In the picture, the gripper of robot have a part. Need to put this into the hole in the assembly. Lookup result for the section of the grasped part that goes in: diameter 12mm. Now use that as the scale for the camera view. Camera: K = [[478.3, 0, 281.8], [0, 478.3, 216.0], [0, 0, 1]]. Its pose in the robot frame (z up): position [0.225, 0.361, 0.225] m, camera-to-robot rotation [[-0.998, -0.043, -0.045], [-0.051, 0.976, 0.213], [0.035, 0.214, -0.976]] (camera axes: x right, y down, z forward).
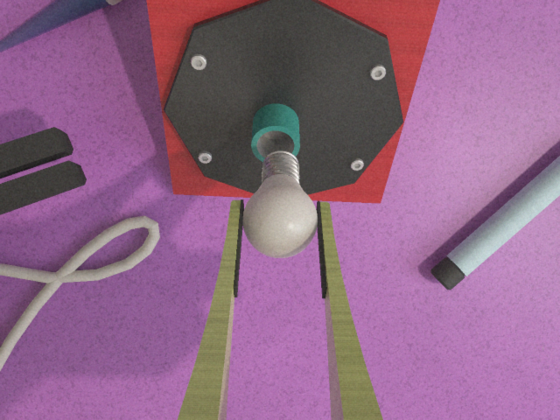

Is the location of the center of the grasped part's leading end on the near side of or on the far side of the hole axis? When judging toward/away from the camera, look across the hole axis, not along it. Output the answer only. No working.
far side
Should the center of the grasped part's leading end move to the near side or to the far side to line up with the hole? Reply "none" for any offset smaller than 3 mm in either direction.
none
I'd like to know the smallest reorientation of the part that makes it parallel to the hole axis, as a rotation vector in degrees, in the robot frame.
[0, 0, 0]
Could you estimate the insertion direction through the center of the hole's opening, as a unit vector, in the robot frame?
[0.00, -0.55, -0.83]
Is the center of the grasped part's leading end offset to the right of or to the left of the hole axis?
right
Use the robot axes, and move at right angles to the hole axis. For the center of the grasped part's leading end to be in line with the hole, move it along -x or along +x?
+x
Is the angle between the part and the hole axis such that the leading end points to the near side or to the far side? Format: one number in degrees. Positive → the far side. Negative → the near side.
0
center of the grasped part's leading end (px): (280, 164)
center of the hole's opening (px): (275, 146)
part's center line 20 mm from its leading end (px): (280, 207)
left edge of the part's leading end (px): (263, 163)
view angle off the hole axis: 38°
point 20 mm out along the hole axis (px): (275, 186)
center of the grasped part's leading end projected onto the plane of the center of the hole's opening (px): (280, 148)
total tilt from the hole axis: 0°
